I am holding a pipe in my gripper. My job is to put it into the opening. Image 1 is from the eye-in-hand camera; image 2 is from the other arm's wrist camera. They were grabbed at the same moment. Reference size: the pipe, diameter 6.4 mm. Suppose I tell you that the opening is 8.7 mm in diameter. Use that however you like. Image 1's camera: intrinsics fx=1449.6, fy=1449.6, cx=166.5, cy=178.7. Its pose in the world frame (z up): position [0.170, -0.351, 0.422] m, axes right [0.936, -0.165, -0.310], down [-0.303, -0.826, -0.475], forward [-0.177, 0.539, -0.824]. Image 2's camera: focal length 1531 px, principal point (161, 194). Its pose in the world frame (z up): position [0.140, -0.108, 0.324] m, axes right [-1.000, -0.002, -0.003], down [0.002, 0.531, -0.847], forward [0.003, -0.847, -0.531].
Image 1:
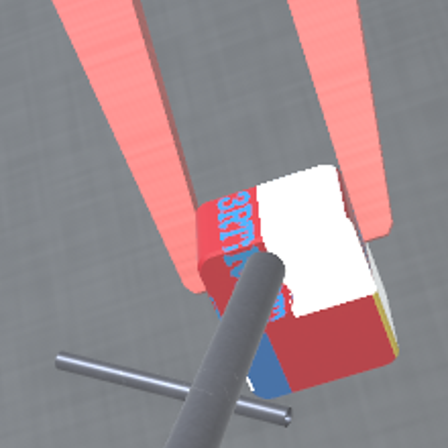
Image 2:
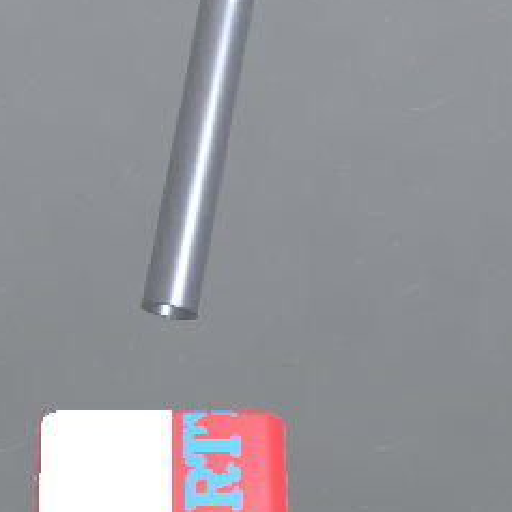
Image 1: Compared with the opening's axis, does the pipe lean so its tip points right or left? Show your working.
Tip at (265, 269)
30 mm back along its center line: (226, 365)
If it were straight, that would be at (279, 395)
The difference has a component of 49.7 px left
At about 7.28 px/mm, that's 49.7 / 7.28 = 6.8 mm
Its rear end leans asin(6.8 / 30) = 13° that way, so its tip points right
Final answer: right
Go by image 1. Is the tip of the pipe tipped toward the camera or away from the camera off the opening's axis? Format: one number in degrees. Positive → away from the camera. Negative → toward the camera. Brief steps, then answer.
Tip at (265, 269)
30 mm back along its center line: (226, 365)
If it were straight, that would be at (279, 395)
The difference has a component of 29.7 px toward the camera
At about 5.66 px/mm, that's 29.7 / 5.66 = 5.2 mm
Its rear end leans asin(5.2 / 30) = 10° that way, so its tip points away from the camera
Final answer: 10
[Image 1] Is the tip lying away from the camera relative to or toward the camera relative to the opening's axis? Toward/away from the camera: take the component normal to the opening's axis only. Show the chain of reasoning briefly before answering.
Image 1: tip at (265, 269), opening at (267, 300)
Image 2: tip at (169, 311), opening at (199, 452)
Let g be the gap along the axis, d the offset away from image 1's camera, and s the offset to the right in image 1
s ≈ 0.2 mm
In image 1 it looks -4.8 mm out along the axis: 0.6 g + 0.8 d = -4.8
In image 2 it looks 15.2 mm out along the axis: 0.93 g - 0.36 d - 0.08 s = 15.2
Solving: g = 10.9 mm, d = -14.2 mm
Final answer: toward
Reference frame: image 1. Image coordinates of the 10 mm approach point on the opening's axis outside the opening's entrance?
(271, 337)
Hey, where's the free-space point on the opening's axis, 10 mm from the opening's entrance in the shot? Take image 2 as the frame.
(198, 370)
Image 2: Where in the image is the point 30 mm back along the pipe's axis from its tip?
(215, 60)
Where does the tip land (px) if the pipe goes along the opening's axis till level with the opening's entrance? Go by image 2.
(169, 403)
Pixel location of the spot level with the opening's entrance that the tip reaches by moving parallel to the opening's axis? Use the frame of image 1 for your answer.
(260, 230)
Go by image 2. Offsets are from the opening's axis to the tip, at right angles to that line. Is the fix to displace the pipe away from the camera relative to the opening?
Yes
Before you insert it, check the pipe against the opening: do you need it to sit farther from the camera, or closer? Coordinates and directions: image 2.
Farther
